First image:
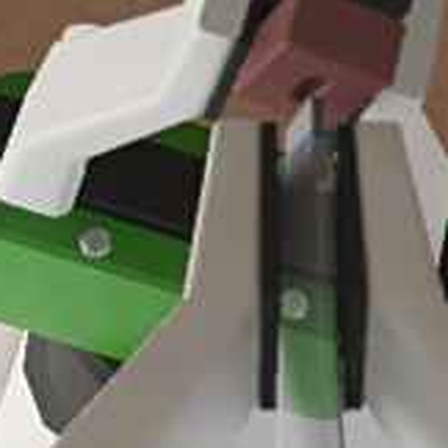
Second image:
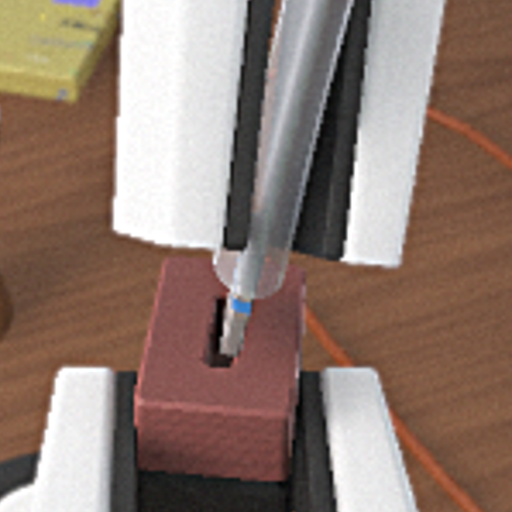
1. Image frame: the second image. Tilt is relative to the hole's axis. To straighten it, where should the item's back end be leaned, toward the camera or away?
It should be leaned toward the camera.

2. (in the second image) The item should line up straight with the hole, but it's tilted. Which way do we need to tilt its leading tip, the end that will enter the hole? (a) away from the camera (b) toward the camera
a

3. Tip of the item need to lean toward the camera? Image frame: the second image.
No

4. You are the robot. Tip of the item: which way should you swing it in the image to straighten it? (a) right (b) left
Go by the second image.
a

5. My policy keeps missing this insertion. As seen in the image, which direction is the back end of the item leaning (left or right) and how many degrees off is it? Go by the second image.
Right, 12 degrees

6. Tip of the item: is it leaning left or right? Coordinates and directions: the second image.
Left.

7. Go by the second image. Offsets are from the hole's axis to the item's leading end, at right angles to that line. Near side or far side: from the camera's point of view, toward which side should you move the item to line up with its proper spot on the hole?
Far side

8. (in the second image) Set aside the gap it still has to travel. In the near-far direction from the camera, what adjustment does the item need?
Move it farther from the camera.

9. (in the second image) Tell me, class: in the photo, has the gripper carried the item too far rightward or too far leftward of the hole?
It has carried it too far rightward.

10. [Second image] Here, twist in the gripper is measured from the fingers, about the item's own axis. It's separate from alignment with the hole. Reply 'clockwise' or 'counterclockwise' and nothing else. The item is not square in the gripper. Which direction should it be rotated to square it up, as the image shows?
counterclockwise
